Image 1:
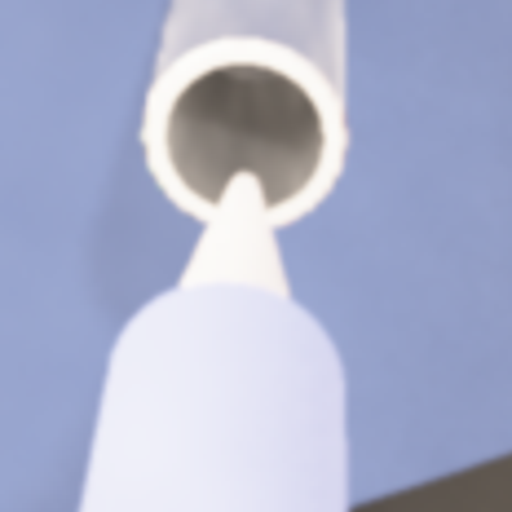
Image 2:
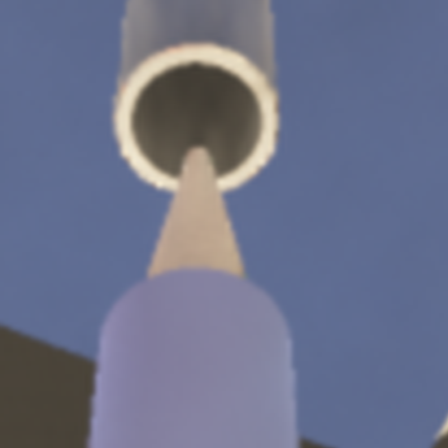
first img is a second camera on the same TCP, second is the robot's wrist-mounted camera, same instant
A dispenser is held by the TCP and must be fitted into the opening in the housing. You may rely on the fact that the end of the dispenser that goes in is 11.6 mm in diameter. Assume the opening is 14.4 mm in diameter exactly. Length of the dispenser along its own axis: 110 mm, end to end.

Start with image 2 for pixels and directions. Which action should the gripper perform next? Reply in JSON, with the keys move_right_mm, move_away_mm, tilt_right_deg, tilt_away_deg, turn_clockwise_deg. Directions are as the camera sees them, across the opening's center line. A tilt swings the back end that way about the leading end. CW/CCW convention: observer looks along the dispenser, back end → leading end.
{"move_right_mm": -0.2, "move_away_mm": 0.7, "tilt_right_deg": 0, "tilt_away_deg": 0, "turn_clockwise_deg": 0}

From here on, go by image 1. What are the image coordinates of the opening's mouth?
(244, 138)

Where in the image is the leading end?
(244, 186)

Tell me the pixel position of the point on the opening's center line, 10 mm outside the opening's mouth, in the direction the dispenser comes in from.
(240, 180)

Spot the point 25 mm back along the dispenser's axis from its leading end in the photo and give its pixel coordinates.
(233, 313)

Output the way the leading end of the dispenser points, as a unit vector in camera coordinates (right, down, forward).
[0.11, -0.26, 0.96]

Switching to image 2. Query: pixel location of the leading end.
(198, 157)

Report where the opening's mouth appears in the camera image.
(196, 123)

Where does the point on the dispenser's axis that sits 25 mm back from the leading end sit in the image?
(196, 278)

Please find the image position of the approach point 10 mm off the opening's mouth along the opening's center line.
(196, 163)

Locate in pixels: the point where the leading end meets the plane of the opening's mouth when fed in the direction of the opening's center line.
(198, 117)

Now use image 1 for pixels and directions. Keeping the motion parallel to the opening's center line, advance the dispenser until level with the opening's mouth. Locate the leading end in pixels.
(248, 145)
